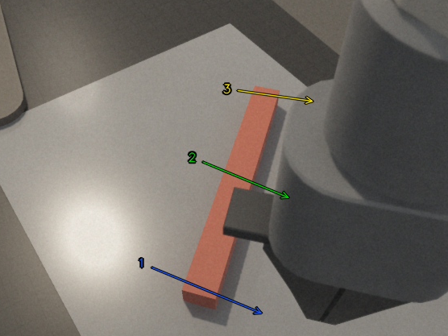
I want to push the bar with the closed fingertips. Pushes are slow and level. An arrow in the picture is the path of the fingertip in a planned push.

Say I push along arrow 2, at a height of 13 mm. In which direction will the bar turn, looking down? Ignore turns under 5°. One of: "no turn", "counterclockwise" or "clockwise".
clockwise
